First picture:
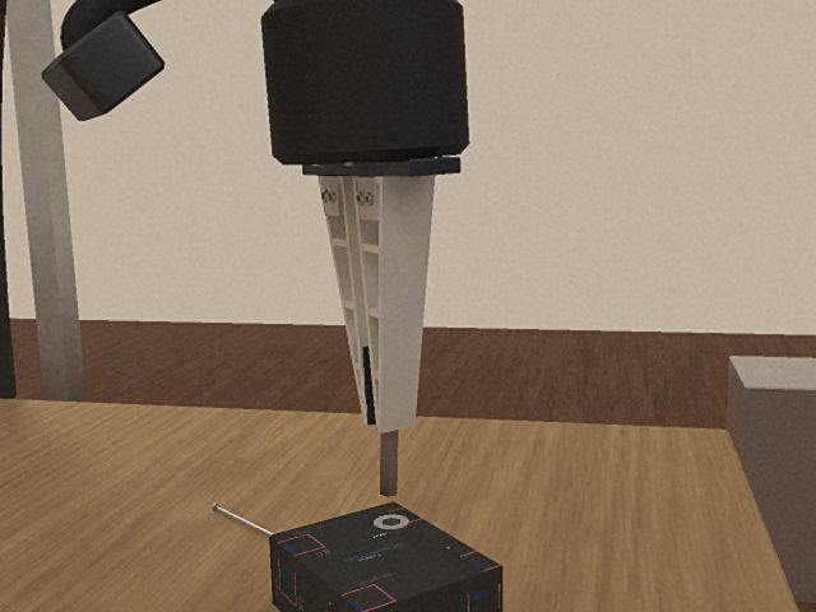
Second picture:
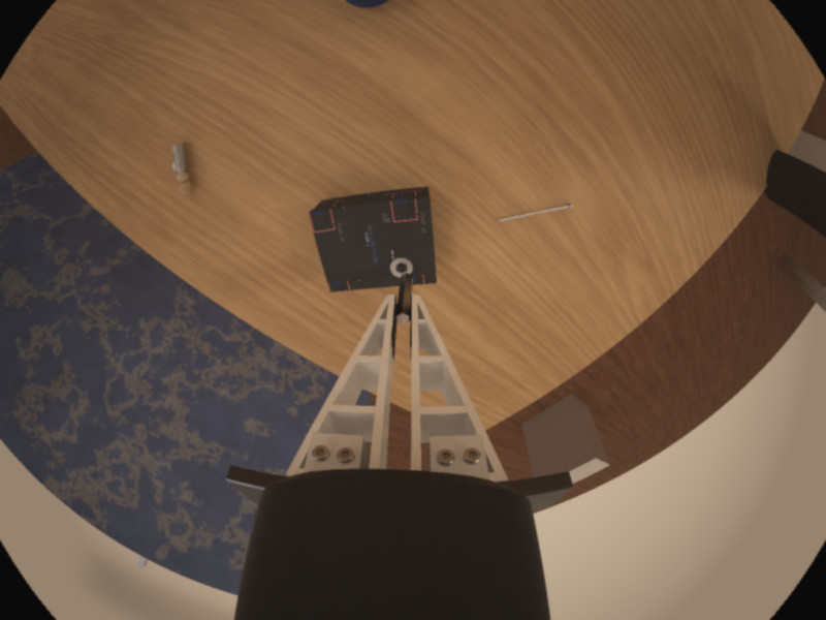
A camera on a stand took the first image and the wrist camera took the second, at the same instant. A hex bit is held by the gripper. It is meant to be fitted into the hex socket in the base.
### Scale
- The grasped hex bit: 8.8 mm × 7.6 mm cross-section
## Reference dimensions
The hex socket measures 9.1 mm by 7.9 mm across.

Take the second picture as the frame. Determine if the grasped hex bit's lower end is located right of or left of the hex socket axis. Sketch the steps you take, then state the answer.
Leading end at (406, 277), hex socket at (401, 268)
Gap along the axis ≈ 11.4 mm
Pushed straight in, it lands at (407, 269)
Its miss has a component of 6.2 px right
Scale that way ≈ 1.44 px/mm
Offset = 6.2 / 1.44 = 4.3 mm
=> right

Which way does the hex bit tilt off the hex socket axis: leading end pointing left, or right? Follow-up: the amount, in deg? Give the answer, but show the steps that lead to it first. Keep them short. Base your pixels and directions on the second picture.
Leading end at (406, 277)
30 mm back along its center line: (404, 305)
If it were straight, that would be at (405, 303)
The difference has a component of 0.9 px left
At about 1.73 px/mm, that's 0.9 / 1.73 = 0.5 mm
Its back end leans asin(0.5 / 30) = 1° that way, so its leading end points right
=> 1° right

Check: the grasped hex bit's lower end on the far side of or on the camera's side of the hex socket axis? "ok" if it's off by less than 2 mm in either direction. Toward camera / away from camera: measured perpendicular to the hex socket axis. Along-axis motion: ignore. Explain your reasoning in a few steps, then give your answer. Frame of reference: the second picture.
The second picture: leading end at (406, 277), hex socket at (401, 268)
The first picture: leading end at (388, 493), hex socket at (391, 521)
Let g be the gap along the axis, d the offset away from the second picture's camera, and s the offset to the right in the second picture
s ≈ 4.3 mm
In the second picture it looks 5.9 mm out along the axis: 0.48 g + 0.88 d - 0.02 s = 5.9
In the first picture it looks 12.2 mm out along the axis: 0.92 g + 0.14 d + 0.38 s = 12.2
Solving: g = 11.4 mm, d = 0.6 mm
=> ok

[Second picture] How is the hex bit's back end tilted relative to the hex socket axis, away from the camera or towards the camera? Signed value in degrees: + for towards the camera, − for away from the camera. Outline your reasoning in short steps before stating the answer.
If it were straight, the hex bit would be seen about 30° from end-on
It's seen about 32° from end-on
Its back end leans 32 - 30 = 2° away from the camera, so its leading end points towards the camera
=> -2
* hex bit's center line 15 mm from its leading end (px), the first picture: (389, 460)
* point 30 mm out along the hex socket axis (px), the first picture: (389, 456)
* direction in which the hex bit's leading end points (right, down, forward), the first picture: [-0.02, 0.98, 0.18]
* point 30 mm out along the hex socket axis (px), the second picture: (398, 291)
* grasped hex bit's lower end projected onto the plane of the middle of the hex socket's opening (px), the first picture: (389, 517)
